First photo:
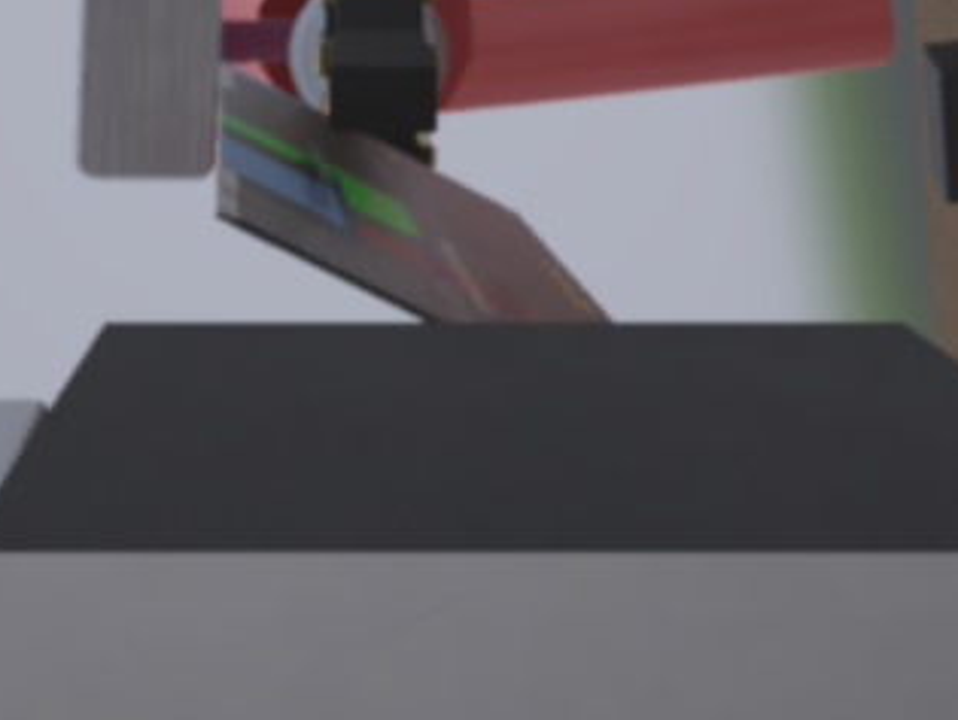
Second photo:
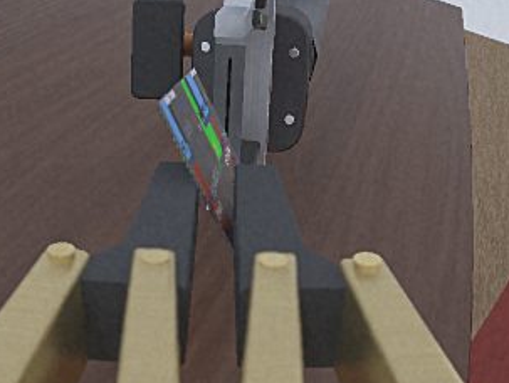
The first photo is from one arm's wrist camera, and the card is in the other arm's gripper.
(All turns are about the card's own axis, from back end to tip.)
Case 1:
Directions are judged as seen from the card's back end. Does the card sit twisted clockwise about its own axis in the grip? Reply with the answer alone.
no
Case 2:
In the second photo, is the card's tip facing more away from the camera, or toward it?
away
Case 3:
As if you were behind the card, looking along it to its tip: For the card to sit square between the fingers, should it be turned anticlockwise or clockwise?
clockwise
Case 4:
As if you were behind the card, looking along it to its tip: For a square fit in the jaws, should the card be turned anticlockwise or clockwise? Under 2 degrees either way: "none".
clockwise
